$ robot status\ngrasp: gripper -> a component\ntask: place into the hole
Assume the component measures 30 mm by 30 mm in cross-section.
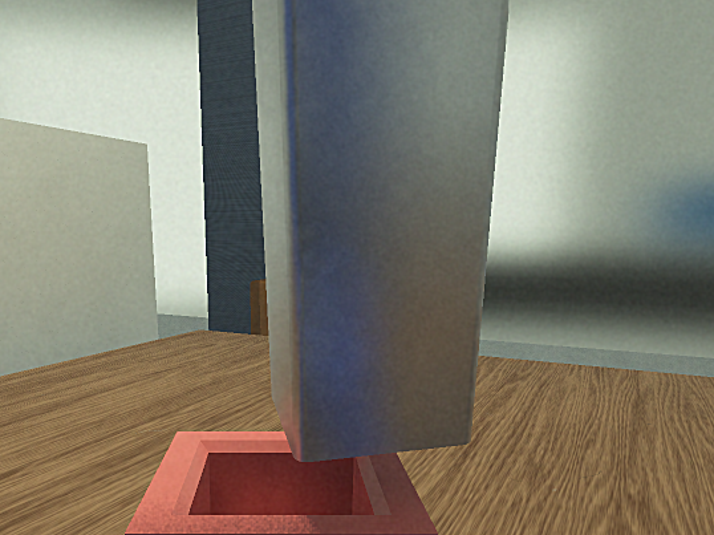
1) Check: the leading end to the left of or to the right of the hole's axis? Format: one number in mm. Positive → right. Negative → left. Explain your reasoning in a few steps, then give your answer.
Leading end at (361,415), hole at (281,472)
Gap along the axis ≈ 10.6 mm
Pushed straight in, it lands at (359,469)
Its miss has a component of 78.5 px right
Scale that way ≈ 5.35 px/mm
Offset = 78.5 / 5.35 = 14.7 mm
So: +14.7

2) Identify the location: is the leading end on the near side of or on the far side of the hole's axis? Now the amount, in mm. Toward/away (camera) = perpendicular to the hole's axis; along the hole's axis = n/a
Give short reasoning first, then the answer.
Leading end at (361,415), hole at (281,472)
Gap along the axis ≈ 10.6 mm
Pushed straight in, it lands at (359,469)
Its miss has a component of 5.1 px to the far side
Scale that way ≈ 2.07 px/mm
Offset = 5.1 / 2.07 = 2.5 mm
So: 2.5 mm to the far side

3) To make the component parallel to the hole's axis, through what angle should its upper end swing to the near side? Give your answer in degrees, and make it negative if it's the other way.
-7

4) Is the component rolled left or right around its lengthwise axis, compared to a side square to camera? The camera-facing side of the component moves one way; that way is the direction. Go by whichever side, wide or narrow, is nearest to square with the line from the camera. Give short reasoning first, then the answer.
Across its leading end, its midline runs from (281,423) to (439,407)
Square to the camera, that would run from (281,414) to (445,417)
So it's rolled about 16° right
So: right

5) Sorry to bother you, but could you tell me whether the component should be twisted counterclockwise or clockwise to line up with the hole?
Clockwise

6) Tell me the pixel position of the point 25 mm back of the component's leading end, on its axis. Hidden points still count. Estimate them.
(363,280)

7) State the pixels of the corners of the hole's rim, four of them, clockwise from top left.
(208,443), (354,443), (377,509), (185,509)

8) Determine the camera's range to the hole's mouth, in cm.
11.2 cm

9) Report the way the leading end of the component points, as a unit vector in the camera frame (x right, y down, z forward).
[0.04, 0.93, 0.37]

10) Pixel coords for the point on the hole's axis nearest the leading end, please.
(281,417)

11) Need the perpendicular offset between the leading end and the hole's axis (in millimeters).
14.9
